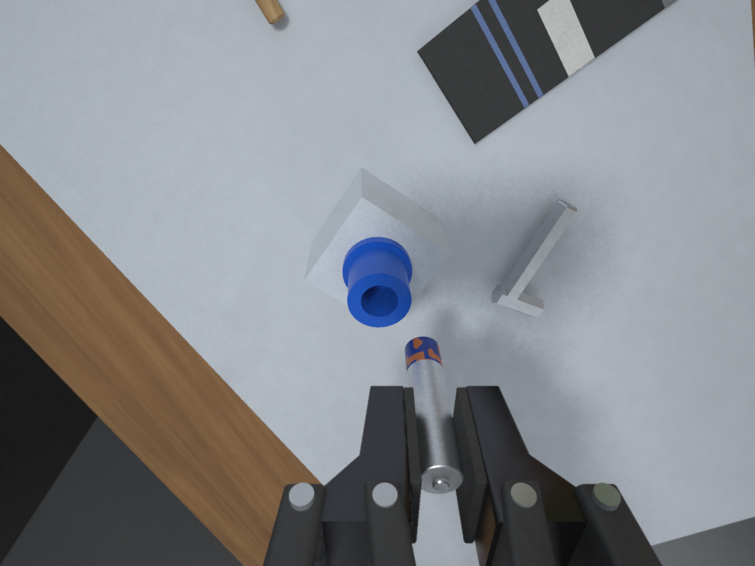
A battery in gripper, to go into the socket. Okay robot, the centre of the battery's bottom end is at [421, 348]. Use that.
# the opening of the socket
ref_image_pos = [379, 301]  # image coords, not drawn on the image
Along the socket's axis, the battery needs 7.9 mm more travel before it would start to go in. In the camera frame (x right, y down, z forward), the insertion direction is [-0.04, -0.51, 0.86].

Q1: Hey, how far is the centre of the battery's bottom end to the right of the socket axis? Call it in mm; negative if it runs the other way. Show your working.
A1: Tip at [421, 348], socket at [379, 301]
Gap along the axis ≈ 7.9 mm
Pushed straight in, it lands at [418, 333]
Its miss has a component of 34.7 px to the right
Scale that way ≈ 3.2 px/mm
Offset = 34.7 / 3.2 = 10.8 mm
Answer: 10.8
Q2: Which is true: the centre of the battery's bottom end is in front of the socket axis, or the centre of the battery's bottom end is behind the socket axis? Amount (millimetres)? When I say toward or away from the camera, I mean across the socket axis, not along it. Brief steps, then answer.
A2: Tip at [421, 348], socket at [379, 301]
Gap along the axis ≈ 7.9 mm
Pushed straight in, it lands at [418, 333]
Its miss has a component of 36.5 px away from the viewer
Scale that way ≈ 2.61 px/mm
Offset = 36.5 / 2.61 = 14.0 mm
Answer: Behind, 14.0 mm
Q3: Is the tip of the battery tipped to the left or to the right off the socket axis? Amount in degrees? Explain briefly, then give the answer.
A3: Tip at [421, 348]
30 mm back along its center line: [433, 429]
If it were straight, that would be at [436, 426]
The difference has a component of 3.8 px to the left
At about 4.05 px/mm, that's 3.8 / 4.05 = 0.9 mm
Its back end leans asin(0.9 / 30) = 2° that way, so its tip points to the right
Answer: Right, 2°
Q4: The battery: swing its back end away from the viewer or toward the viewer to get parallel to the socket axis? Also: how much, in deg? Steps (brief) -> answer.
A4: Tip at [421, 348]
30 mm back along its center line: [433, 429]
If it were straight, that would be at [436, 426]
The difference has a component of 2.7 px away from the viewer
At about 2.77 px/mm, that's 2.7 / 2.77 = 1.0 mm
Its back end leans asin(1.0 / 30) = 2° that way, so its tip points toward the viewer
Answer: Toward, 2°
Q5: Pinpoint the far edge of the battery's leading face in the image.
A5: [423, 361]
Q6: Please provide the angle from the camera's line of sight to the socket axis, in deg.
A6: 33°
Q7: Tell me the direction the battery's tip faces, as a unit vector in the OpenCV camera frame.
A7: [-0.01, -0.54, 0.84]
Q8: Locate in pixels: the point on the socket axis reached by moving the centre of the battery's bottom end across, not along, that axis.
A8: [380, 316]
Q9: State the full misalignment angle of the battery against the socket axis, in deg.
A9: 3°
